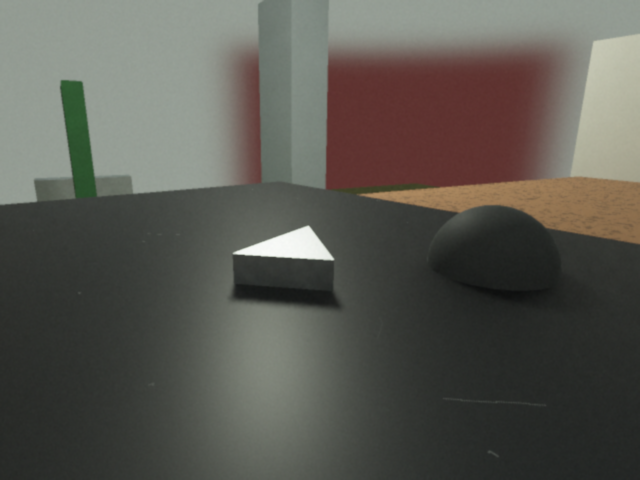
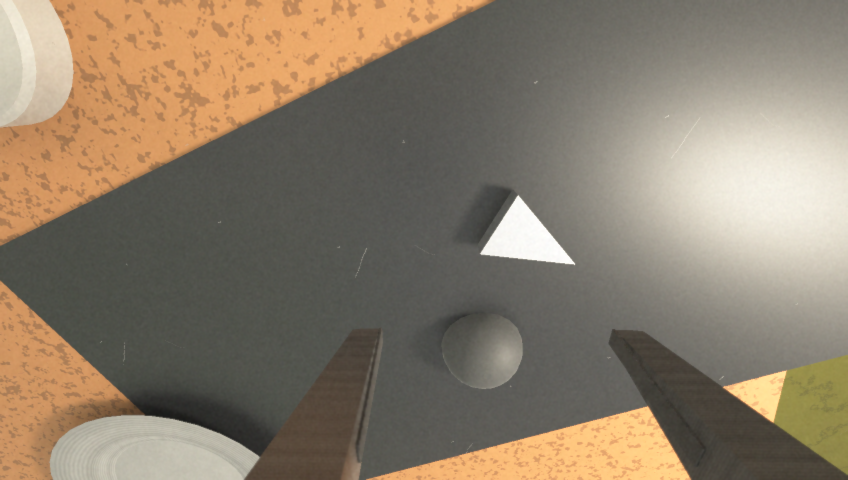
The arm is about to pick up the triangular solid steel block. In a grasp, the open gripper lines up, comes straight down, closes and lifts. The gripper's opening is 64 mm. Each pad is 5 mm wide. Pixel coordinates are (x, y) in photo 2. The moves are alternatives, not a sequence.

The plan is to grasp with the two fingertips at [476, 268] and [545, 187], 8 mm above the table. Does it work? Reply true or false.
true

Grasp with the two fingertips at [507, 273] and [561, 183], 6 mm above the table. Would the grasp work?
Yes.

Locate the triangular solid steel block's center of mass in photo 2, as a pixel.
[522, 234]

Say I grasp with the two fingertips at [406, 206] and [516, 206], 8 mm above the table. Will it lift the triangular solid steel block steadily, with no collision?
No.

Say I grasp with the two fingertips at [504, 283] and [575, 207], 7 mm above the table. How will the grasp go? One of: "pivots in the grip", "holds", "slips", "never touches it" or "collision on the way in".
holds
